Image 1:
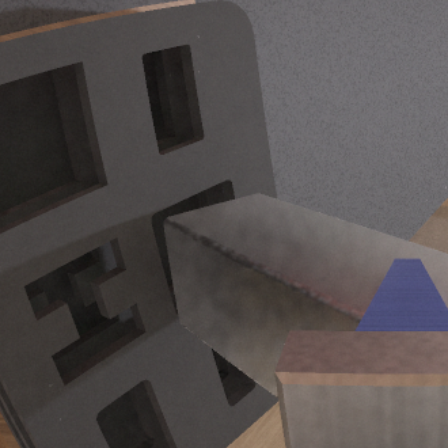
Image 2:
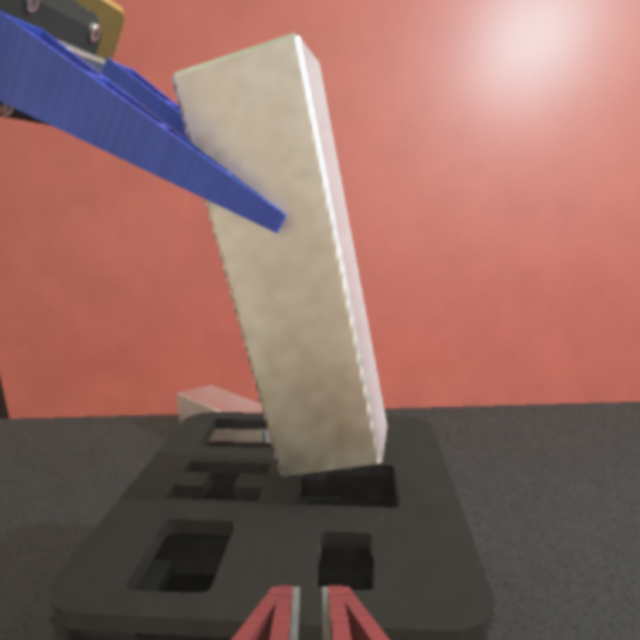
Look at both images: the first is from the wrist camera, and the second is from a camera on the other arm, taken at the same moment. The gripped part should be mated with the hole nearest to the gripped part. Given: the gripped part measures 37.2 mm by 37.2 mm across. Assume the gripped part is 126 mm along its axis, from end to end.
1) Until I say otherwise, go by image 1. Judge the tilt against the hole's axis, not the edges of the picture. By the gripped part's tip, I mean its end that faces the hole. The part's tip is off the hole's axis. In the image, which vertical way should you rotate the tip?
Down

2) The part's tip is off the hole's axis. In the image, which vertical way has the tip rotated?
Up

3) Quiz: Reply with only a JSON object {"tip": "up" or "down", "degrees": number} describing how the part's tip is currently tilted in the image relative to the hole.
{"tip": "up", "degrees": 7}

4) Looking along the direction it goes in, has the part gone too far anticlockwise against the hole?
No

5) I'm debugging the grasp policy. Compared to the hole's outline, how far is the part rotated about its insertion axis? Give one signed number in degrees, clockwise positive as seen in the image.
6°

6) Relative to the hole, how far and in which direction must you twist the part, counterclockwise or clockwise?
Twist it 6° counterclockwise.

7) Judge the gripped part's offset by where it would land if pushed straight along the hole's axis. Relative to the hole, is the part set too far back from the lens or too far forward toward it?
Too far forward toward the lens, 3.7 mm.

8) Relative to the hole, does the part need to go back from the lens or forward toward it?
Back from the lens, 3.7 mm.

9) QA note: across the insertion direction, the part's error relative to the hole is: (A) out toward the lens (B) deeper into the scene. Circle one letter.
A

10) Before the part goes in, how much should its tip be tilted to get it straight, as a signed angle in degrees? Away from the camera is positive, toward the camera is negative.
-11°

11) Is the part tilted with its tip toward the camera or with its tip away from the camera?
It's tilted 11° with its tip away from the camera.

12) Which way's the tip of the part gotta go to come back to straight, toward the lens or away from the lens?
Toward

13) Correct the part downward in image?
No

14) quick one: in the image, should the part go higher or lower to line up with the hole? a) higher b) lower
a

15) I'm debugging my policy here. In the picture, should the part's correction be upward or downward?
Upward
